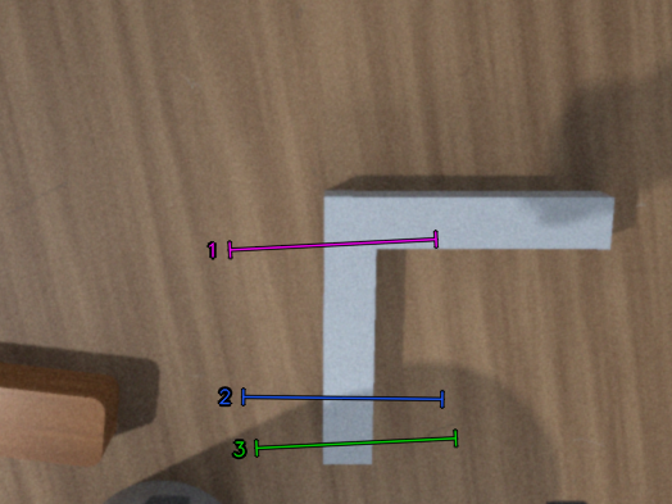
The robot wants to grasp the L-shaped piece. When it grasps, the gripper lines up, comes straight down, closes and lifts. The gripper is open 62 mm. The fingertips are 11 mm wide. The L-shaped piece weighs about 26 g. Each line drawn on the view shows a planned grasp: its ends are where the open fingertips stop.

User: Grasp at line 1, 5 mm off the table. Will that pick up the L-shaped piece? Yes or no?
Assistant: No
